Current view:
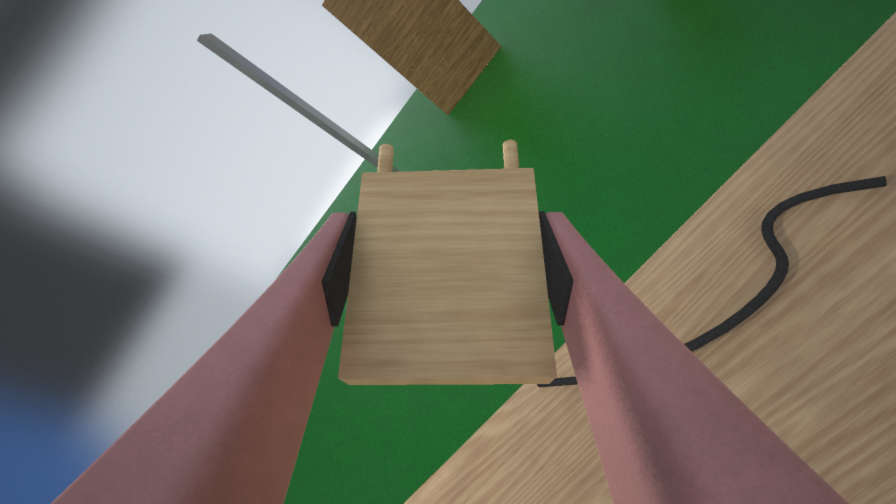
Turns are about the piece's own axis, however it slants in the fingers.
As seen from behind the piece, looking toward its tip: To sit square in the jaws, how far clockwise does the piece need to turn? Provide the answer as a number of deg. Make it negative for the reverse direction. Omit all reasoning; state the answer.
3
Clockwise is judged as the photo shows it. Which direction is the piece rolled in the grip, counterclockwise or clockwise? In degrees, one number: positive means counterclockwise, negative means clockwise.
3
